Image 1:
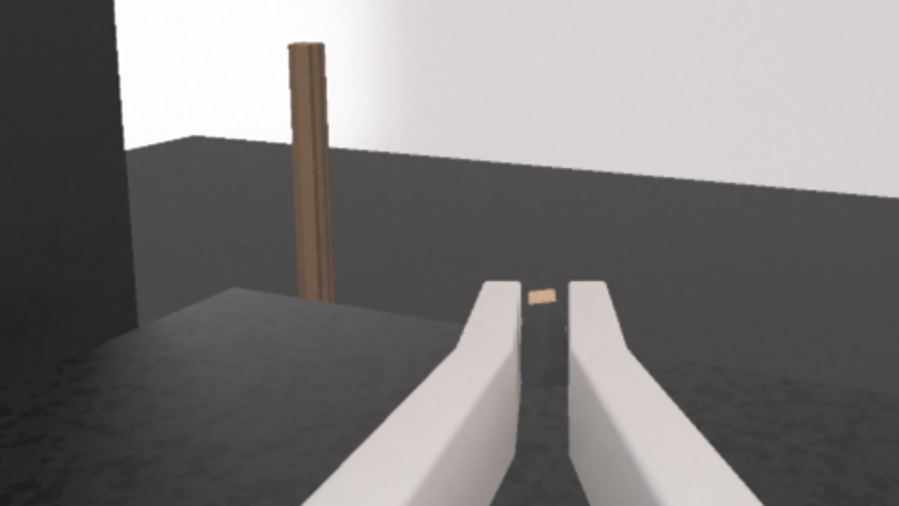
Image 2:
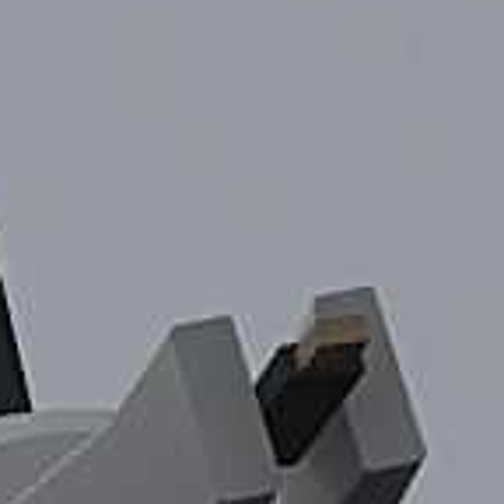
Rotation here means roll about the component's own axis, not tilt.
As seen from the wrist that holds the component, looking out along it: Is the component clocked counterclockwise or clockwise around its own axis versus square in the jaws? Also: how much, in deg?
Counterclockwise, 6°
